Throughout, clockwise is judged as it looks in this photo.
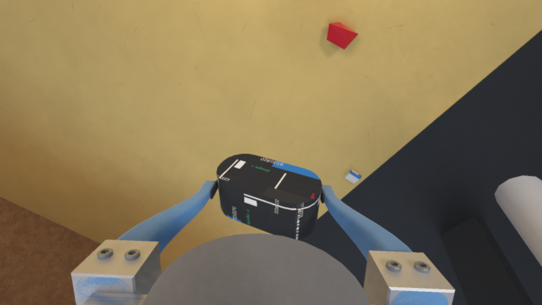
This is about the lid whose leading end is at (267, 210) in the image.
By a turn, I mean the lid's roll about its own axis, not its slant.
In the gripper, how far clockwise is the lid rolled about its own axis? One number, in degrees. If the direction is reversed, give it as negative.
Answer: 24
